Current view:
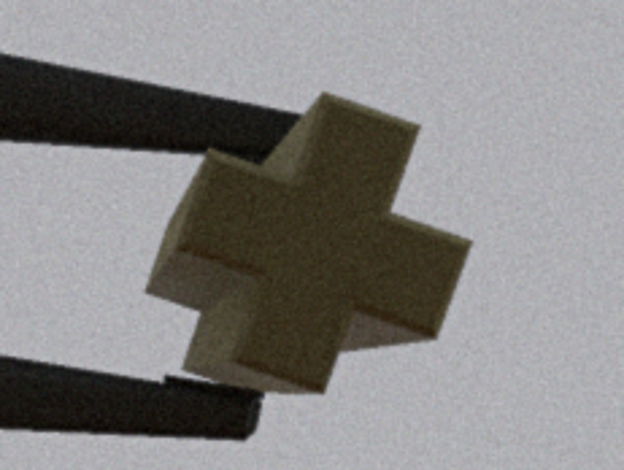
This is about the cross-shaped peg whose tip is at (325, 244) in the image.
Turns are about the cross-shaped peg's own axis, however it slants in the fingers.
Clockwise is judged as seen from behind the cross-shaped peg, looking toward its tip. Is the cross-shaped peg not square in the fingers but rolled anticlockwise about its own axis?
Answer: Yes

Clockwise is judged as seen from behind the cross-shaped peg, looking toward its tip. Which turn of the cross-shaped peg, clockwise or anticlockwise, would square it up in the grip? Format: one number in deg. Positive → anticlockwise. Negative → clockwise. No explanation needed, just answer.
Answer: -9
